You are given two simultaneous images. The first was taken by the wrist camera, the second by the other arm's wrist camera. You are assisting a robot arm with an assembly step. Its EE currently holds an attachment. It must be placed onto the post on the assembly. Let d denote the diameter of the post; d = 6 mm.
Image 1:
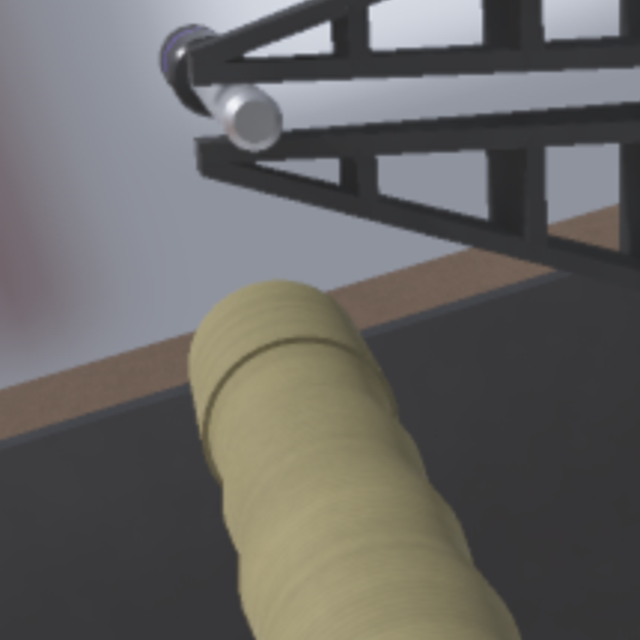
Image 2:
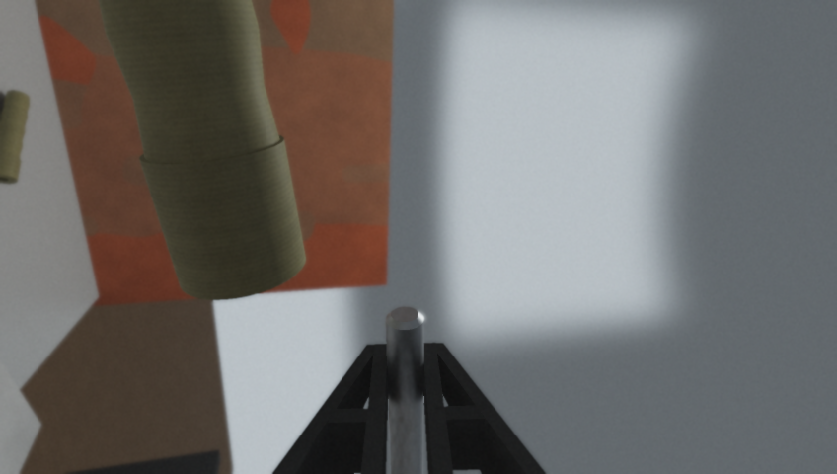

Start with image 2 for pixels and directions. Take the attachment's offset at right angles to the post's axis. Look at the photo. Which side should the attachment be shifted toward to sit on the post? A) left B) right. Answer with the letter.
B
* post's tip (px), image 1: (254, 121)
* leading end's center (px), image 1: (277, 363)
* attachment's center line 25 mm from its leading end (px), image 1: (313, 459)
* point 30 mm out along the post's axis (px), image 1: (292, 161)
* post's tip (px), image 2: (404, 313)
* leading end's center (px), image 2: (245, 269)
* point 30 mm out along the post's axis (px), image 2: (401, 115)
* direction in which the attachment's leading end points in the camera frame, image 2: [0.06, 0.91, 0.41]
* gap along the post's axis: 7.9 mm
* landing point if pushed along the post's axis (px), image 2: (253, 315)
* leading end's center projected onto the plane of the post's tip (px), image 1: (268, 343)

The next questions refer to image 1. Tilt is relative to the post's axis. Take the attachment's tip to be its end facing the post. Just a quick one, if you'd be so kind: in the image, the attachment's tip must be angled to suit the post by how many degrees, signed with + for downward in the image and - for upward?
+3°
